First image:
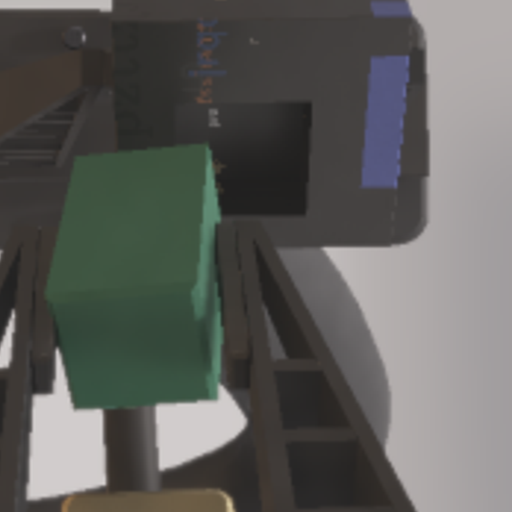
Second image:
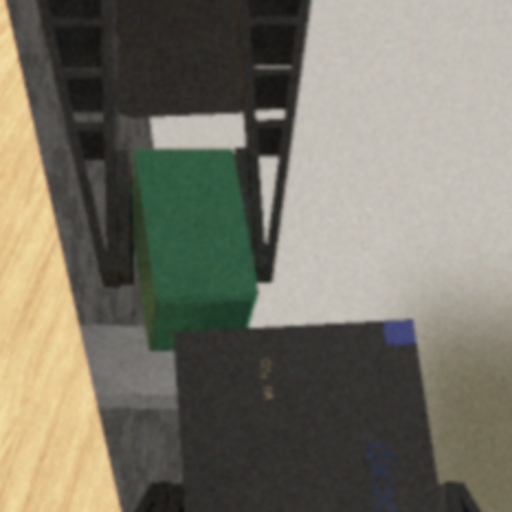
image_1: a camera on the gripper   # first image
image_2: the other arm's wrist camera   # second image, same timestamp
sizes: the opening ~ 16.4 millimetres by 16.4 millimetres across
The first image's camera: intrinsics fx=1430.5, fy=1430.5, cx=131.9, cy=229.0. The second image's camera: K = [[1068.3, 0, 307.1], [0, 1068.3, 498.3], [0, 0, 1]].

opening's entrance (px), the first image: (242, 161)
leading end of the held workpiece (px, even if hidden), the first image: (152, 202)
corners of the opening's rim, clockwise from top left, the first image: (175, 103), (312, 101), (306, 215), (176, 217)
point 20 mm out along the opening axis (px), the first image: (252, 255)
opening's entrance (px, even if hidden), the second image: (277, 368)
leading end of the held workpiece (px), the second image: (202, 326)
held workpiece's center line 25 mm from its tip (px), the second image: (181, 194)
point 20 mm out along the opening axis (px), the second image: (266, 258)
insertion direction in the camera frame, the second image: [0.10, 0.93, -0.35]
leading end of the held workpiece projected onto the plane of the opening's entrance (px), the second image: (206, 369)
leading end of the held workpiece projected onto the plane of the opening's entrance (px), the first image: (152, 169)
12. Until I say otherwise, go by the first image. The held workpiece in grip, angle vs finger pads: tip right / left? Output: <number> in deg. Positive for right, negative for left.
5
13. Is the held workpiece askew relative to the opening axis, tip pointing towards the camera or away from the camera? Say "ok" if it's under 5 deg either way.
ok
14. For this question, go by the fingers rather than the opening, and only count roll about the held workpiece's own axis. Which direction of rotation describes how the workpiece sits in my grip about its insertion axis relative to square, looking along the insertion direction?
Counterclockwise
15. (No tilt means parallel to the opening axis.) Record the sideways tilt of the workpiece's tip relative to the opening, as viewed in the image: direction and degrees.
Right, 4°
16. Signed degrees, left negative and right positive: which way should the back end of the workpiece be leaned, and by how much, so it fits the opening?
+4°
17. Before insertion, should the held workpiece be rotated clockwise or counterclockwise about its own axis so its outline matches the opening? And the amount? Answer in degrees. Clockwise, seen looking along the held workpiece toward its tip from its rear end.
clockwise, 8 deg
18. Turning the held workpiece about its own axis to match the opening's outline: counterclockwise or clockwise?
clockwise
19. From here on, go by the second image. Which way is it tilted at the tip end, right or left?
right
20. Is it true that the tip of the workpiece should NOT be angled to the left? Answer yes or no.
no
